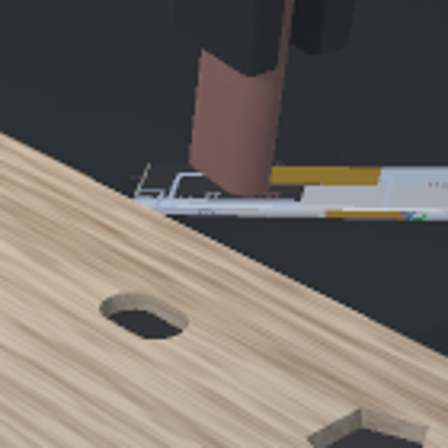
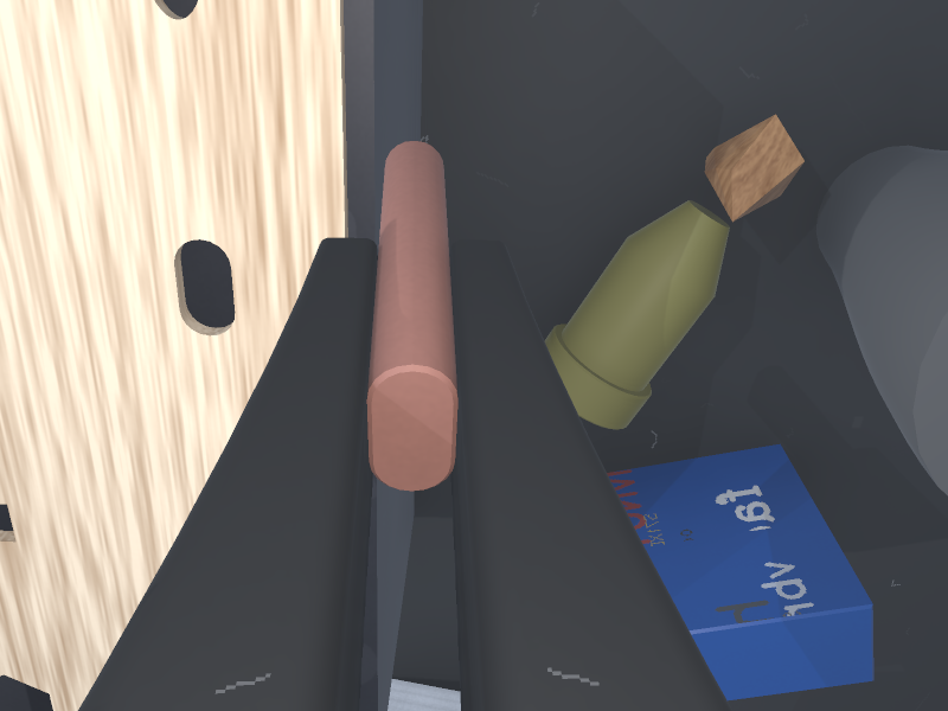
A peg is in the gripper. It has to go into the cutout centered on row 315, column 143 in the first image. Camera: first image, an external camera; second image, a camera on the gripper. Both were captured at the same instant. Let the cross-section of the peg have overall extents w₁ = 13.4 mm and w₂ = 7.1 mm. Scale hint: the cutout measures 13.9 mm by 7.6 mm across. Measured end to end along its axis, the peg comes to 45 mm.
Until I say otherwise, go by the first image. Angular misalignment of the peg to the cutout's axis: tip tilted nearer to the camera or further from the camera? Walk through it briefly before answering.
Tip at (229, 174)
10 mm back along its center line: (236, 112)
If it were straight, that would be at (223, 109)
The difference has a component of 2.8 px nearer to the camera
At about 3.07 px/mm, that's 2.8 / 3.07 = 0.9 mm
Its rear end leans asin(0.9 / 10) = 5° that way, so its tip points further from the camera
Final answer: Further
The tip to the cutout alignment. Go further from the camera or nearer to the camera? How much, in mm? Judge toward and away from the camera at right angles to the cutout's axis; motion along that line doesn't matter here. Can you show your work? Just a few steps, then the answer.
The first image: tip at (229, 174), cutout at (143, 315)
The second image: tip at (414, 191), cutout at (205, 288)
Let g be the gap along the axis, d the offset away from the first image's camera, and s the offset to the right in the first image
s ≈ 13.0 mm
In the first image it looks 18.2 mm out along the axis: 0.87 g + 0.5 d - 0.01 s = 18.2
In the second image it looks -24.8 mm out along the axis: 0.47 g - 0.88 d - 0.04 s = -24.8
Solving: g = 4.0 mm, d = 29.7 mm
Final answer: Nearer, 29.7 mm
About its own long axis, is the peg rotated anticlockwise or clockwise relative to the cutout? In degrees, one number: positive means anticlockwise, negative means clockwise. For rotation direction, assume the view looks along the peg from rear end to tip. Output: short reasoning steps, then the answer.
Across its tip, its midline runs from (209, 181) to (248, 167)
Matched to the cutout, that would run from (209, 181) to (248, 167)
So it's rolled about 0°
Final answer: 0
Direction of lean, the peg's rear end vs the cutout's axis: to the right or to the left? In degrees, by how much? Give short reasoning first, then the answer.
Tip at (229, 174)
10 mm back along its center line: (236, 112)
If it were straight, that would be at (223, 109)
The difference has a component of 12.3 px to the right
At about 7.29 px/mm, that's 12.3 / 7.29 = 1.7 mm
Its rear end leans asin(1.7 / 10) = 10° that way, so its tip points to the left
Final answer: Right, 10°
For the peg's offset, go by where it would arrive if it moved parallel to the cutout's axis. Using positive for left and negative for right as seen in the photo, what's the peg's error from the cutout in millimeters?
-13.0 mm
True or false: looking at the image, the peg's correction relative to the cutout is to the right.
False
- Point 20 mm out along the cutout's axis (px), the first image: (129, 175)
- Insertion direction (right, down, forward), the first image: [0.10, 0.92, 0.37]
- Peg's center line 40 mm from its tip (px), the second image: (412, 397)
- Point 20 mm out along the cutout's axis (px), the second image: (151, 353)
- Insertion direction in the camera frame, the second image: [0.02, -0.44, 0.90]
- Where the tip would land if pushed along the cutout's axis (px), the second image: (416, 183)
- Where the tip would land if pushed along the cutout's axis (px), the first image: (231, 200)
